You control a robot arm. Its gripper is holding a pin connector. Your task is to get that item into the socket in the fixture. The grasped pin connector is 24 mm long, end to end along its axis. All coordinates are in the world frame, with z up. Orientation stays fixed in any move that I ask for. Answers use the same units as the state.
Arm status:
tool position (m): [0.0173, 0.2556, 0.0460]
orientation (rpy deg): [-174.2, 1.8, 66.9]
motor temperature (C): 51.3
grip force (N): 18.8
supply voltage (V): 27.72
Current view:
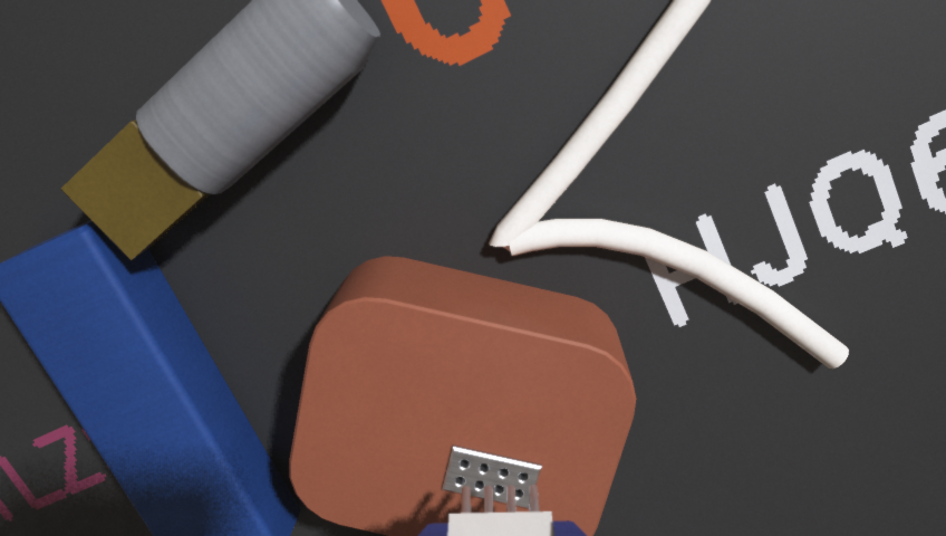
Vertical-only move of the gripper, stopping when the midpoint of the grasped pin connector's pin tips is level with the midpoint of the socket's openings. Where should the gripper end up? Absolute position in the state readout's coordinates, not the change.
[0.0173, 0.2556, 0.0338]
